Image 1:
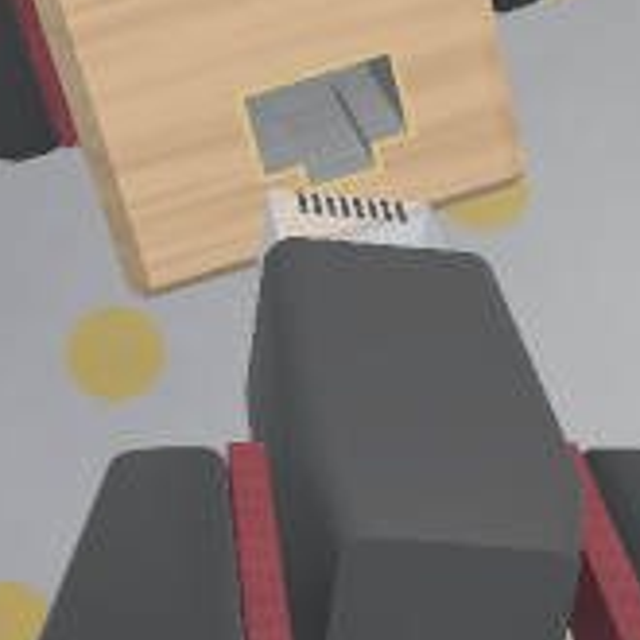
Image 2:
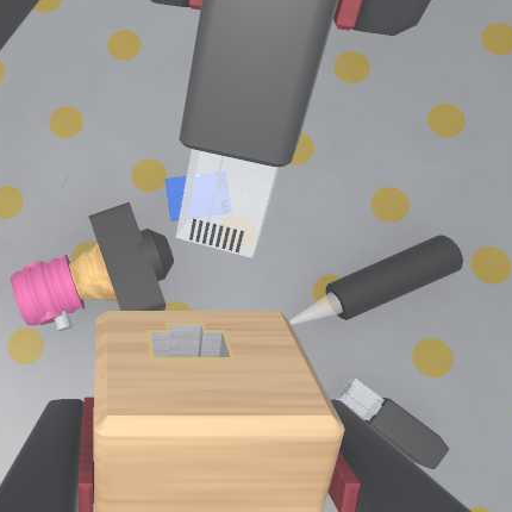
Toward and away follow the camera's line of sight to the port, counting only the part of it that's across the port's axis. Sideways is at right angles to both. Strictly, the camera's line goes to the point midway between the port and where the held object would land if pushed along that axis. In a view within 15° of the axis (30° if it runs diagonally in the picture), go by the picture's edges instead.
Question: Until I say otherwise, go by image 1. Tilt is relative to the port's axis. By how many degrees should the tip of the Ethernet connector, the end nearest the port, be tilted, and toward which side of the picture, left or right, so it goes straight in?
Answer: 5° to the left
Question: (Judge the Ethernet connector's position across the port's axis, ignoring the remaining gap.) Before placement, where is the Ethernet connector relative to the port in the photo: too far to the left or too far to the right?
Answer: It's too far to the left.
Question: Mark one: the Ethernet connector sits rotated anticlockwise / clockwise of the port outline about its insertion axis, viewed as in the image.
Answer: clockwise
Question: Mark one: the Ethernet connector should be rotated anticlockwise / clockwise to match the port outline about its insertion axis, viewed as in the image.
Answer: anticlockwise
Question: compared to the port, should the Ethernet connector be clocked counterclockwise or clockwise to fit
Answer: counterclockwise
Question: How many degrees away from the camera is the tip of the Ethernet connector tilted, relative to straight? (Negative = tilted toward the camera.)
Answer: 4°
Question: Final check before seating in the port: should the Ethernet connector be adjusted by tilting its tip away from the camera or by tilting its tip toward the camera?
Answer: It should be adjusted by tilting its tip 4° toward the camera.
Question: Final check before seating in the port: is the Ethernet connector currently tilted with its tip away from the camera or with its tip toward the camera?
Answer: It is tilted with its tip 4° away from the camera.
